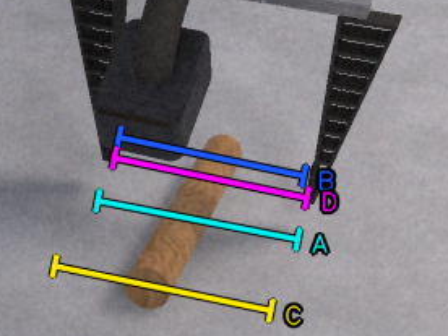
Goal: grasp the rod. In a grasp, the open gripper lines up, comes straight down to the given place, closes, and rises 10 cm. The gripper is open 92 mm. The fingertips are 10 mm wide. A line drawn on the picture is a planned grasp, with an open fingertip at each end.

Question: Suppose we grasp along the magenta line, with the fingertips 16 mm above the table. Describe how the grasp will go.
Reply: It slips out of the fingers as they lift.
